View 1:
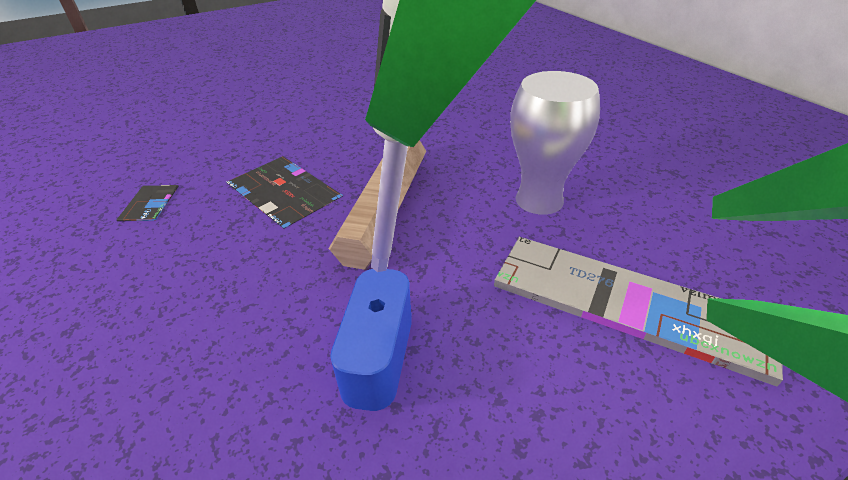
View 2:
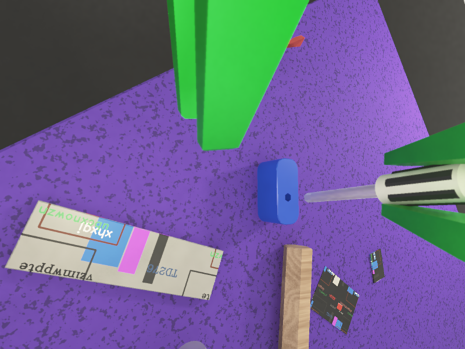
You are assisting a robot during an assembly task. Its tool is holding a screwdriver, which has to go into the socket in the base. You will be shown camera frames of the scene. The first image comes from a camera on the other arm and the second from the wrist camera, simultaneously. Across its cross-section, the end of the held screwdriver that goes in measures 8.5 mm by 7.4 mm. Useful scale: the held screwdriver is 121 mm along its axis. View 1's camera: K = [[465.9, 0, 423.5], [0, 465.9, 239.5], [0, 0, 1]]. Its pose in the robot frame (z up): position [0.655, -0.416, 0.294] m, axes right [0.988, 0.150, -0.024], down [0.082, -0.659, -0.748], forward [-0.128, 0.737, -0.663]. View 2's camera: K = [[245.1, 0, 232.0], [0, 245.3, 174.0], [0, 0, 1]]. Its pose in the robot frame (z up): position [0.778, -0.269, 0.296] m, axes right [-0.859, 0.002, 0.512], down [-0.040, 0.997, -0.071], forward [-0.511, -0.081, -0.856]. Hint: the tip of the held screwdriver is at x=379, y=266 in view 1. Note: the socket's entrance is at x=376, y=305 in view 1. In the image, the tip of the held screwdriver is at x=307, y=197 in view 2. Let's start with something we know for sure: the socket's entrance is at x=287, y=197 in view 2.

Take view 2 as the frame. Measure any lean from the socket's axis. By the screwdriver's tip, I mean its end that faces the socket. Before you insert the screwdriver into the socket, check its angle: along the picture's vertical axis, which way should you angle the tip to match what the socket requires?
Up
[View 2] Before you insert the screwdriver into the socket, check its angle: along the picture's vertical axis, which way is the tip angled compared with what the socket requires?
Down
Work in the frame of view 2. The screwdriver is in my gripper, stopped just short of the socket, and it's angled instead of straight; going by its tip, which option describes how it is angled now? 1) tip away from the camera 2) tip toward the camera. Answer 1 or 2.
1
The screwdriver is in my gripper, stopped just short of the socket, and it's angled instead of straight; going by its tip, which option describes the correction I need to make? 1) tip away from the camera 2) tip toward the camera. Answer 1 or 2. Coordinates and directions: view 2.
2
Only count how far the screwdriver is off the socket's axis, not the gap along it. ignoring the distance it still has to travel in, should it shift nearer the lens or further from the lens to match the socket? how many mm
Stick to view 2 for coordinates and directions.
further from the lens, 3.9 mm
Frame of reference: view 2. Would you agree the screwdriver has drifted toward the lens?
Yes
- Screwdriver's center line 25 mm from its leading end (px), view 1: x=384, y=229
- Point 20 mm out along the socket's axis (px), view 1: x=372, y=278
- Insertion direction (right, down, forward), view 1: [0.02, 0.75, 0.66]
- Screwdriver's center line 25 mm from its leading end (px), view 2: x=326, y=195
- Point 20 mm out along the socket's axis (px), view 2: x=303, y=197
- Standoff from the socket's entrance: 28.7 mm
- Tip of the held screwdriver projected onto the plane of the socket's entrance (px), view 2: x=285, y=197
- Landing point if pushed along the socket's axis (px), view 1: x=384, y=306
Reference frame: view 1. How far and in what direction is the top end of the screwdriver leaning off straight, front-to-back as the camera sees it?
8° toward the camera
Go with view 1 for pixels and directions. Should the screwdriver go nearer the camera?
No
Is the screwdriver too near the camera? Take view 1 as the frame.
Yes
